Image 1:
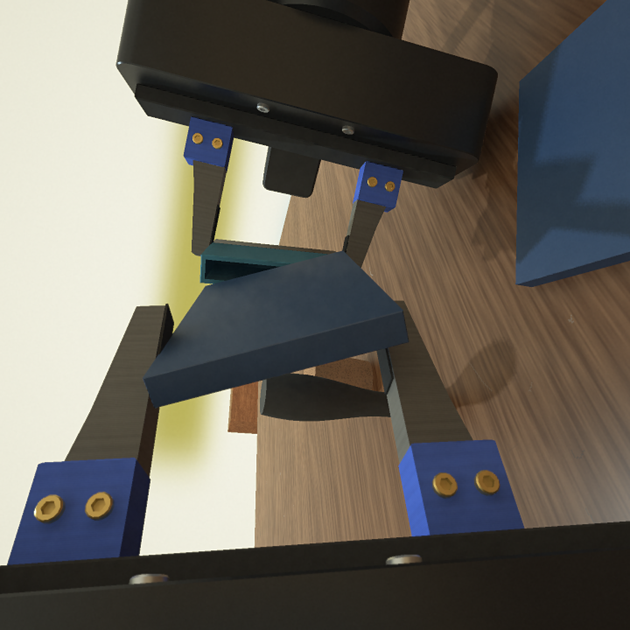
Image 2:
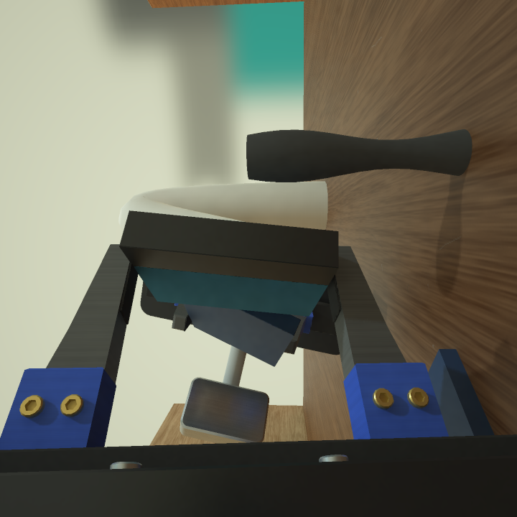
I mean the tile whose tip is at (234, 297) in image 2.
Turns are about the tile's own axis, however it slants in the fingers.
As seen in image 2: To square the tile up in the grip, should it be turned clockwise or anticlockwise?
Anticlockwise
